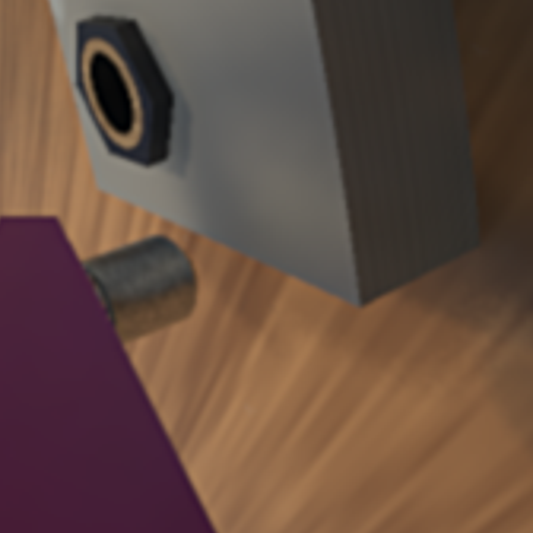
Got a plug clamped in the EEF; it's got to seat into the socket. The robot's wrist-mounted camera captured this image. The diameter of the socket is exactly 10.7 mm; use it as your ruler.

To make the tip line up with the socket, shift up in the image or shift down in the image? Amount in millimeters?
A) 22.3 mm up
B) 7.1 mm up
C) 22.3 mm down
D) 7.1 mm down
A

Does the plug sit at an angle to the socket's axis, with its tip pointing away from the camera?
Yes

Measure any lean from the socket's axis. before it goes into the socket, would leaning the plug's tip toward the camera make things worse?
no

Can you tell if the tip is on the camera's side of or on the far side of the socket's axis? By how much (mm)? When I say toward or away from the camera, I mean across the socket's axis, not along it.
Camera's side, 6.7 mm
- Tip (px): [178, 274]
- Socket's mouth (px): [111, 93]
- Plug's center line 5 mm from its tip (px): [143, 287]
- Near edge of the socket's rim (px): [127, 83]
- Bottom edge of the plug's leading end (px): [188, 303]
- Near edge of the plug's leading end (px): [195, 270]
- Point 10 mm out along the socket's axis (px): [37, 120]
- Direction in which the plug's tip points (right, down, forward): [0.84, -0.30, 0.44]
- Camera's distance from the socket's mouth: 12.9 cm
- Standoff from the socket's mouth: 3.7 mm
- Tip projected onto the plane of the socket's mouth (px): [205, 262]
